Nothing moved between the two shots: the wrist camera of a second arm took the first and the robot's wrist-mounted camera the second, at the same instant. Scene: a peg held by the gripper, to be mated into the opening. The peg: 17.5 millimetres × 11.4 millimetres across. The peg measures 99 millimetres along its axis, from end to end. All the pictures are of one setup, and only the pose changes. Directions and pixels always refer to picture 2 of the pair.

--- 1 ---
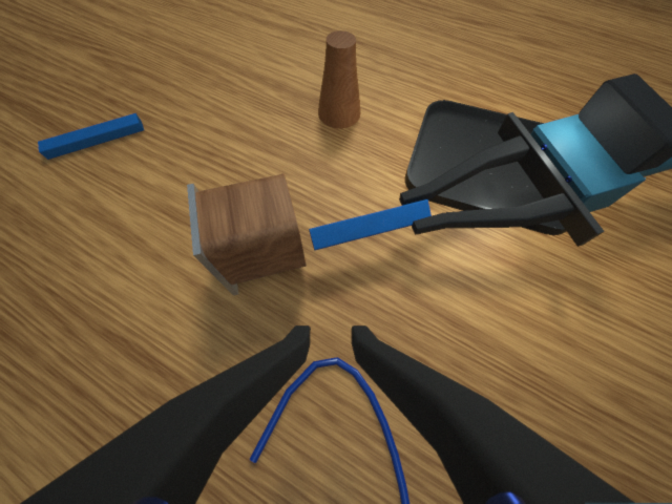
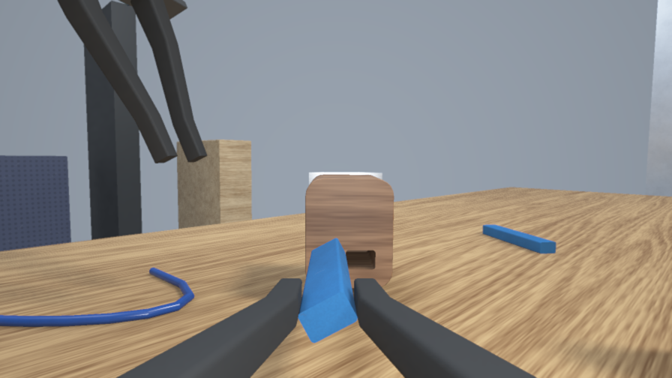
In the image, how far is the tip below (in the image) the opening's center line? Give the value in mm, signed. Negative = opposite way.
-6.7

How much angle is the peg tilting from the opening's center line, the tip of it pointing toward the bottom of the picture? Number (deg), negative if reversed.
1.4

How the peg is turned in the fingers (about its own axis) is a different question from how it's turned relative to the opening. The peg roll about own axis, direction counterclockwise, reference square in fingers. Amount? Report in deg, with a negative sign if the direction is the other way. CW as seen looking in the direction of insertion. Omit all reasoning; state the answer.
28.2

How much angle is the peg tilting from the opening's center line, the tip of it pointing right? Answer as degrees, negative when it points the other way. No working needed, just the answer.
0.0

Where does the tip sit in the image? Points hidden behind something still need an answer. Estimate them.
(328, 252)

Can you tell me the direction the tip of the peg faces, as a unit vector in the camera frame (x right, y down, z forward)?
[-0.02, -0.05, 1.00]

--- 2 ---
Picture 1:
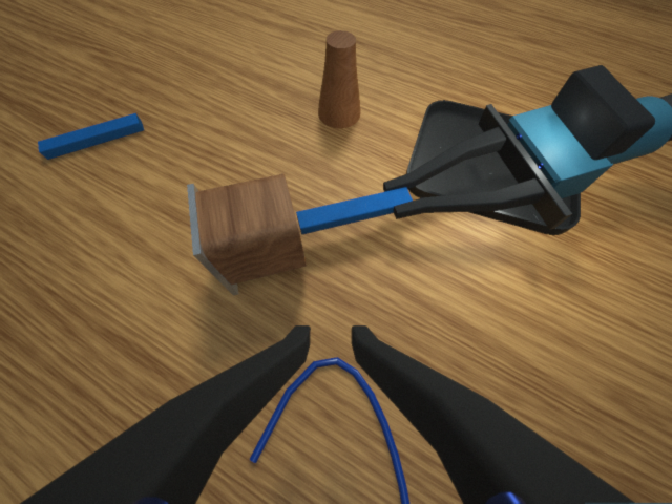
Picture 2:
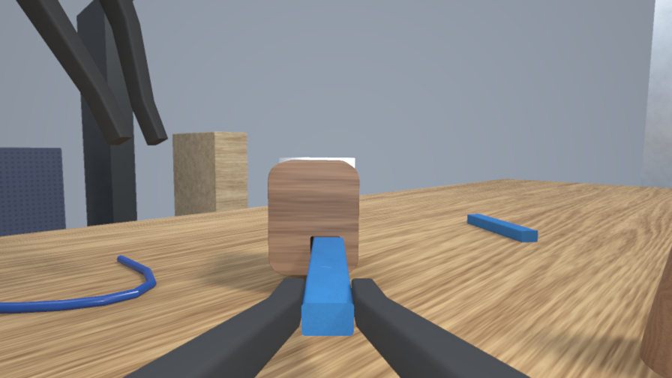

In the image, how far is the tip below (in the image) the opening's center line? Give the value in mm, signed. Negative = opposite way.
0.0

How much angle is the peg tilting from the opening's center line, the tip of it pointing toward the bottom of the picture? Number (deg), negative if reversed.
0.0

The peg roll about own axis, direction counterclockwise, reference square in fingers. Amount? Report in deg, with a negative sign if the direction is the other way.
0.0

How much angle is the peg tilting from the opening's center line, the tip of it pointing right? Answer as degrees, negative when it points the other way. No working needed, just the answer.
0.0

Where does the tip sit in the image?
(328, 246)

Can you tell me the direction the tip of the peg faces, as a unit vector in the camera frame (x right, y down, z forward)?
[-0.02, -0.09, 1.00]

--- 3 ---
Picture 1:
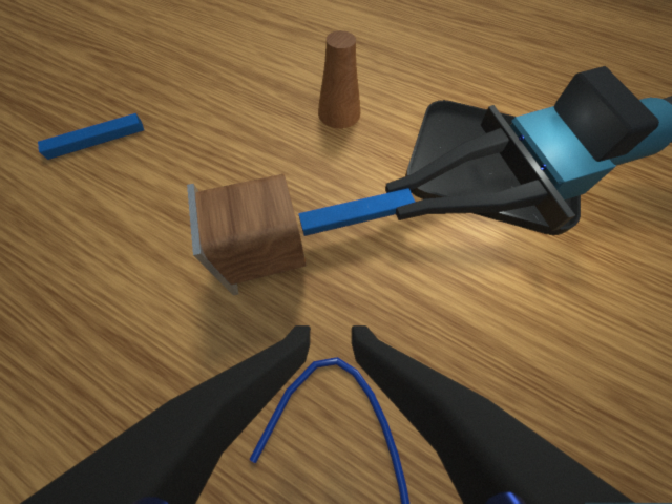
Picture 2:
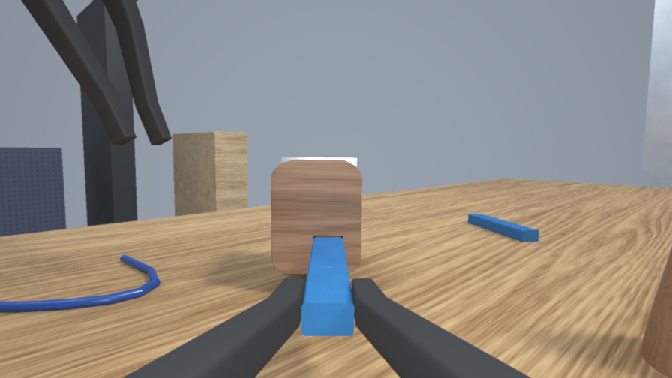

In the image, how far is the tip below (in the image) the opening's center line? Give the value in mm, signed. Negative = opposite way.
0.0

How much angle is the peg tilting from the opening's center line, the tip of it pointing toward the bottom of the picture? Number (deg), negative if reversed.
0.0

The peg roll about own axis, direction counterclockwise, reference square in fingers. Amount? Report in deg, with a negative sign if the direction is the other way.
0.0

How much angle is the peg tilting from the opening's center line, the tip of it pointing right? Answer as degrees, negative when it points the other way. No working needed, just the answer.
0.0

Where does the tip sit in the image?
(328, 246)

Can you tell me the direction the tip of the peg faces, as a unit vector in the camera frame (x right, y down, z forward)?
[-0.02, -0.09, 1.00]
